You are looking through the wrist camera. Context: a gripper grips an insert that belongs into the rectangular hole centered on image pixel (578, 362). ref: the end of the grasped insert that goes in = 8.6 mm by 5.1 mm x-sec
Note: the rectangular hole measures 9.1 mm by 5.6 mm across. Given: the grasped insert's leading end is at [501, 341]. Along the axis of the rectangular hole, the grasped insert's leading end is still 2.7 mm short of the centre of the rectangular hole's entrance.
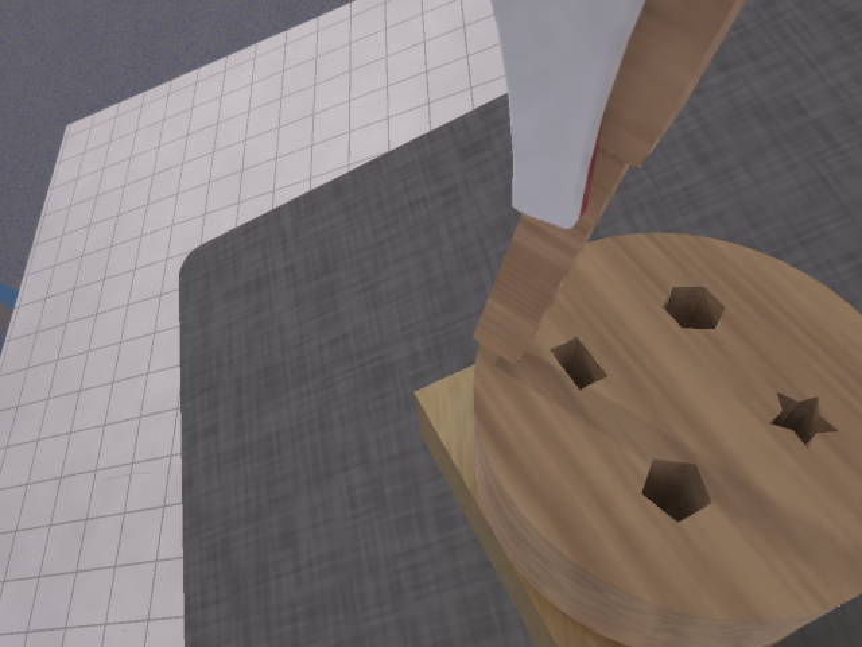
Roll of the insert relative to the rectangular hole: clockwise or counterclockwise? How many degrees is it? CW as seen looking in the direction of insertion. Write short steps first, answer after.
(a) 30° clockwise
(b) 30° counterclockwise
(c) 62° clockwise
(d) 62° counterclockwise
Across its tip, its midline runs from [480, 327] to [522, 355]
Matched to the rectangular hole, that would run from [489, 321] to [513, 361]
So it's rolled about 30° counterclockwise
=> b
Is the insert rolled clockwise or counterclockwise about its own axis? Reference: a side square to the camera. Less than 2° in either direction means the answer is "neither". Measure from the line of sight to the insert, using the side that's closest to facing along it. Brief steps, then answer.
Across its tip, its midline runs from [480, 327] to [522, 355]
Square to the camera, that would run from [478, 330] to [524, 352]
So it's rolled about 9° clockwise
=> Clockwise
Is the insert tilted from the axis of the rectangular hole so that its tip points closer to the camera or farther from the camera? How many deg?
Farther, 2°
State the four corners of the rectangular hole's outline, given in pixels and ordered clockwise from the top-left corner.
[549, 349], [577, 336], [608, 375], [579, 389]
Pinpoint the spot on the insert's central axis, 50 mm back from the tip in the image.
[614, 103]
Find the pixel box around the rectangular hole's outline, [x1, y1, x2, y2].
[549, 336, 608, 389]
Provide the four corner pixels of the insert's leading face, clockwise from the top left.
[487, 317], [529, 344], [515, 365], [472, 337]
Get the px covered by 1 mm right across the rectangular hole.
6.0
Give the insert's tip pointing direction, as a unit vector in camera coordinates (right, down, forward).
[-0.15, 0.53, 0.83]
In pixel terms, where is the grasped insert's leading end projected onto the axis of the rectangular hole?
[580, 353]
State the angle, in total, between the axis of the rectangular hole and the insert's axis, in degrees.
13°
